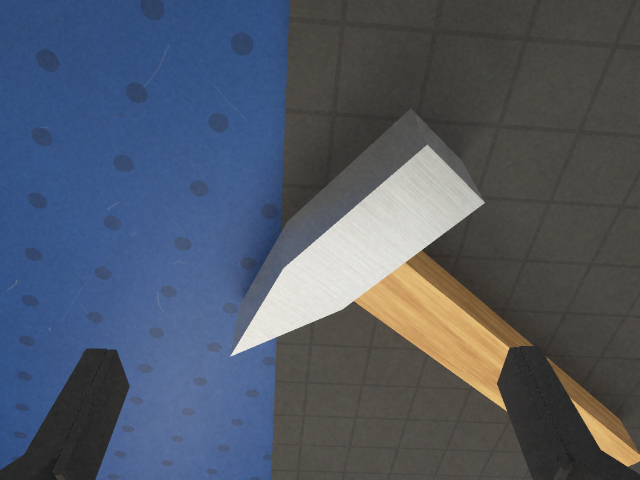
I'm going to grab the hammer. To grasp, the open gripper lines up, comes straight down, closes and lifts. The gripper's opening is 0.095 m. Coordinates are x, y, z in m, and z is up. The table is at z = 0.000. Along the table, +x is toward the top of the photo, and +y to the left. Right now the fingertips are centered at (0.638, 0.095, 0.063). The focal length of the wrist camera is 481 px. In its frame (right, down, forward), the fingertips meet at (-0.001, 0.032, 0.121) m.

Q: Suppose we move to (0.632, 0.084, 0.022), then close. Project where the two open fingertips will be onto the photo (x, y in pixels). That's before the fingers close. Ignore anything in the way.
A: (203, 278) and (491, 277)

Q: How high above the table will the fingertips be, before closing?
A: 0.022 m

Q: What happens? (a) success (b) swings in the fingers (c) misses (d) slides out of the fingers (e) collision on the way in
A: a

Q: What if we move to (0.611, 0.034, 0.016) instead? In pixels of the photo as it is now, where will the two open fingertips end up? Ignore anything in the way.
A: (350, 310) and (608, 309)

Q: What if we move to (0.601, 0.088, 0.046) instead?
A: (190, 399) and (480, 397)
